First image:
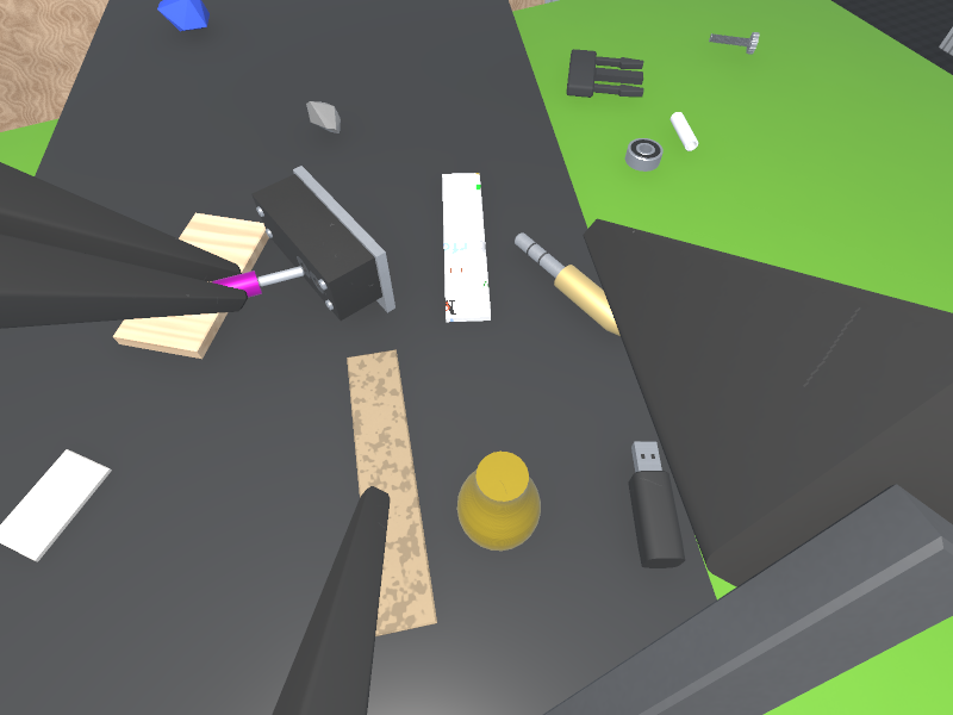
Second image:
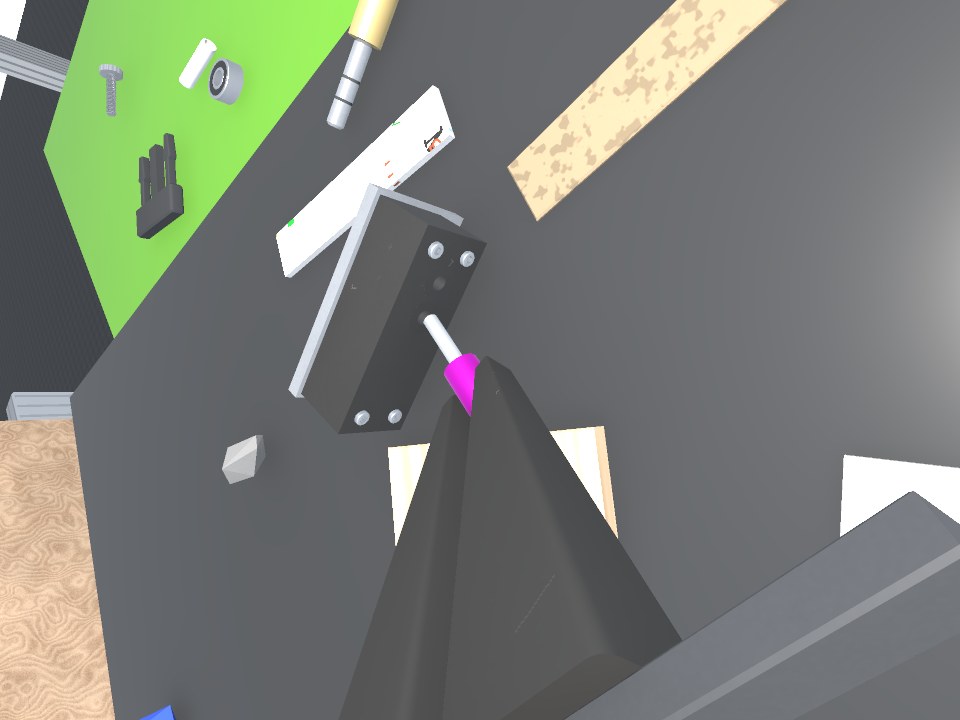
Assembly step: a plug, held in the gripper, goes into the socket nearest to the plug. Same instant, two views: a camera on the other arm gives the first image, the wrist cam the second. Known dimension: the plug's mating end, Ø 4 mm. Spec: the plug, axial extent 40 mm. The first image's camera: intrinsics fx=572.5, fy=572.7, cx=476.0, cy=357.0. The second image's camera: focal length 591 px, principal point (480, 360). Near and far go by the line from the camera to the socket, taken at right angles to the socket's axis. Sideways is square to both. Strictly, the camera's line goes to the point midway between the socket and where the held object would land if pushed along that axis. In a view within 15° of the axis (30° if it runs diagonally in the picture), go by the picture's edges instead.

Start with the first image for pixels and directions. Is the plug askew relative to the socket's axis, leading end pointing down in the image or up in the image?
Down
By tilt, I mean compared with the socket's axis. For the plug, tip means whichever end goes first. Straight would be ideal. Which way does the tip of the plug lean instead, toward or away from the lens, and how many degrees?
Toward the lens, 9°
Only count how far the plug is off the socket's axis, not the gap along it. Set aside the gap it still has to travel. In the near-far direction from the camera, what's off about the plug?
It's too far from the camera.
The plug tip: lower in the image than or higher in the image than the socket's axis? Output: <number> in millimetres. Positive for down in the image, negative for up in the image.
1
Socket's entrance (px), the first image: (303, 267)
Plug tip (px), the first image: (303, 270)
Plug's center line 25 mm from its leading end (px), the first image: (240, 286)
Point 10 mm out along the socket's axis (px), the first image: (281, 278)
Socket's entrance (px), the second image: (423, 317)
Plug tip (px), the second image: (429, 318)
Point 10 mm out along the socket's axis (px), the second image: (447, 335)
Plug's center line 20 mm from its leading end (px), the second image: (464, 372)
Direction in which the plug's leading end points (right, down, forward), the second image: [-0.49, -0.72, 0.49]
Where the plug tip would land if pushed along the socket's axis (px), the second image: (427, 317)
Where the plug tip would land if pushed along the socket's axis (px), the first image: (304, 269)
